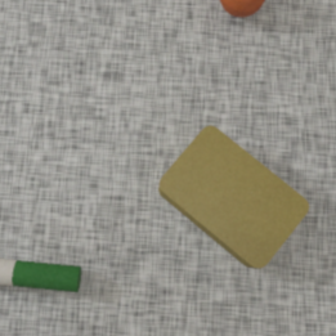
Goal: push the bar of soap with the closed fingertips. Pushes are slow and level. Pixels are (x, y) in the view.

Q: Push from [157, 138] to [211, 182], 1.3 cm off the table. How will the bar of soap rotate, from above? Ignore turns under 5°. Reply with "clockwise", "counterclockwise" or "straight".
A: straight
